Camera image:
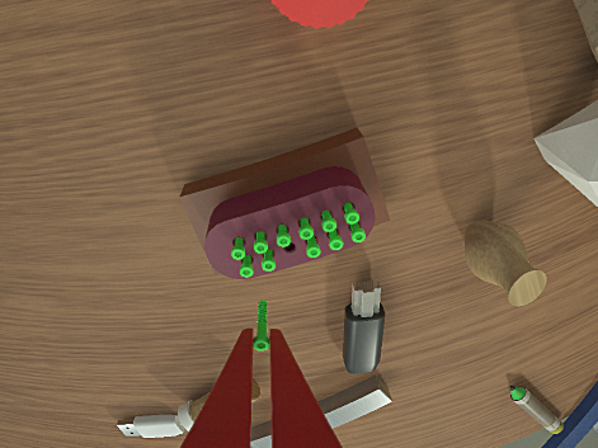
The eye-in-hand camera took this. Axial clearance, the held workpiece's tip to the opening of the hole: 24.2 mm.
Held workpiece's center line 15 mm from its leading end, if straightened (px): [263, 332]
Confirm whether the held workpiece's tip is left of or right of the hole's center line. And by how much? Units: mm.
10.0 mm left
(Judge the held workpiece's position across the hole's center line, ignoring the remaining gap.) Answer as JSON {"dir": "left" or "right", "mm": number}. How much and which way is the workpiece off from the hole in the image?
{"dir": "left", "mm": 10.0}
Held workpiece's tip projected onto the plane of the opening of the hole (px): [262, 263]
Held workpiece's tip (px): [262, 303]
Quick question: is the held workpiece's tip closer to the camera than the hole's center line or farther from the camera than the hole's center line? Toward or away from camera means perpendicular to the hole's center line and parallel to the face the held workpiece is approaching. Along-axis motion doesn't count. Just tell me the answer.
Farther
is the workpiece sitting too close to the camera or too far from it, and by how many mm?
too far from the camera, 6.5 mm
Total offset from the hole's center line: 11.9 mm
